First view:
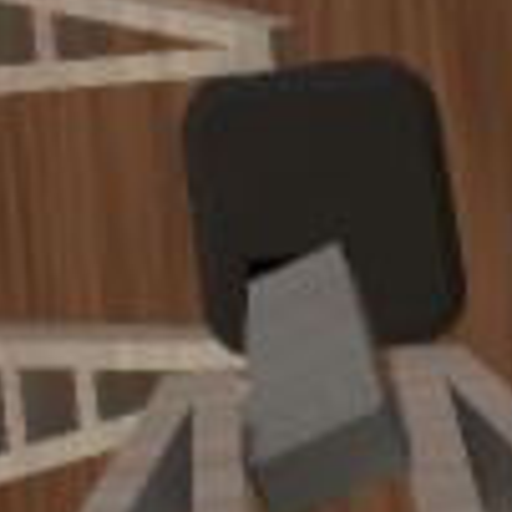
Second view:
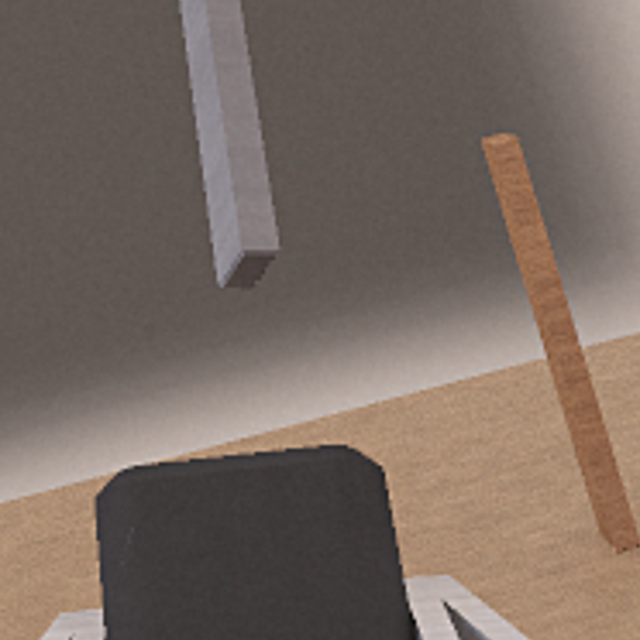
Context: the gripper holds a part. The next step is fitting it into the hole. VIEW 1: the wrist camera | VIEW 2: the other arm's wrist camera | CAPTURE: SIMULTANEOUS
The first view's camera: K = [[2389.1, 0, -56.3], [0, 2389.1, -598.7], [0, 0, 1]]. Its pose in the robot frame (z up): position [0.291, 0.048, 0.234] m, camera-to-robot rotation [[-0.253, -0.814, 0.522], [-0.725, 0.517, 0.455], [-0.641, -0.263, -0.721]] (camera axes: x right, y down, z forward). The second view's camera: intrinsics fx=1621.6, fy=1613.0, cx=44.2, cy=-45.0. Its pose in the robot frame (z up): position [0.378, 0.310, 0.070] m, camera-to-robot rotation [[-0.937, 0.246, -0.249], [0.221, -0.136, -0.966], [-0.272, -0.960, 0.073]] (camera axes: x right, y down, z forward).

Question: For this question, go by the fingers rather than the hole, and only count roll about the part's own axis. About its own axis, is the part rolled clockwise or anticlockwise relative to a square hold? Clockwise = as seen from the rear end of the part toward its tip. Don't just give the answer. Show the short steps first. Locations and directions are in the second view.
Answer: Across its tip, its midline runs from (230, 271) to (267, 272)
Square in the fingers, that would run from (229, 273) to (268, 269)
So it's rolled about 18° anticlockwise
=> Anticlockwise
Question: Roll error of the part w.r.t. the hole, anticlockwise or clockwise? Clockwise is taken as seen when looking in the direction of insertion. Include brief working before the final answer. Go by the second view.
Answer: Across its tip, its midline runs from (230, 271) to (267, 272)
Matched to the hole, that would run from (229, 273) to (268, 269)
So it's rolled about 18° anticlockwise
=> Anticlockwise
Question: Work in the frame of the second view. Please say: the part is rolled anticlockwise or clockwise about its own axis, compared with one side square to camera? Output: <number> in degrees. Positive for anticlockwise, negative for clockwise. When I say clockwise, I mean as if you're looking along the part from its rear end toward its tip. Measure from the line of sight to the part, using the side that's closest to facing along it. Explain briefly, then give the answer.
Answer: Across its tip, its midline runs from (230, 271) to (267, 272)
Square to the camera, that would run from (229, 274) to (268, 269)
So it's rolled about 19° anticlockwise
=> 19
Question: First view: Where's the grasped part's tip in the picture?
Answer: (303, 284)
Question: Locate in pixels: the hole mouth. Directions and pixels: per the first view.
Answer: (302, 283)
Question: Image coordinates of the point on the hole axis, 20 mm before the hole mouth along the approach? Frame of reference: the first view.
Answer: (306, 313)
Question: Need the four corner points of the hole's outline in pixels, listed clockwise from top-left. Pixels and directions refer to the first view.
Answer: (246, 260), (349, 250), (358, 307), (254, 317)
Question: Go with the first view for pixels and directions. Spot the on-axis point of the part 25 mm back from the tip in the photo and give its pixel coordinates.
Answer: (308, 326)
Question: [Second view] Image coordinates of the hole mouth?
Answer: (306, 474)
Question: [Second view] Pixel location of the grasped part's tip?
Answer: (249, 271)
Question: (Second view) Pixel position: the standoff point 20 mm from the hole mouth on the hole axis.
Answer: (274, 270)
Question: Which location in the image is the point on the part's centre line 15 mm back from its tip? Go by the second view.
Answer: (229, 137)
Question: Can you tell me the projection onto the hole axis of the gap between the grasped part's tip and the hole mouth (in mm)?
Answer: 20.2
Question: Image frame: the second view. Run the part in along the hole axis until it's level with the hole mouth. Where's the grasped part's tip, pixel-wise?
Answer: (279, 477)
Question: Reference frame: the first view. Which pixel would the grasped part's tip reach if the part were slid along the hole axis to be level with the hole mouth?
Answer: (299, 256)
